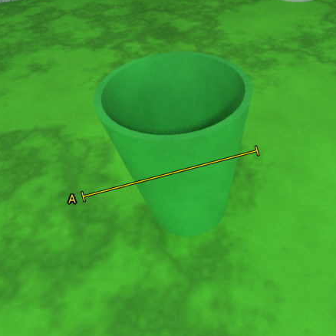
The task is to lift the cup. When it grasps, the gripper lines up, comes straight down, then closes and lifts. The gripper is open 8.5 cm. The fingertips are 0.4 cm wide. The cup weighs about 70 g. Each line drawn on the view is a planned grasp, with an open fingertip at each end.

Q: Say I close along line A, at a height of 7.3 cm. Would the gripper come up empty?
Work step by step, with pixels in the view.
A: Open fingertips: [83, 196] and [257, 150]
Way in: clear.
The fingers overlap it by 2.5 cm from their tips.
They meet a corner or a slope.
That's too steep for friction to hold.
Answer: Yes
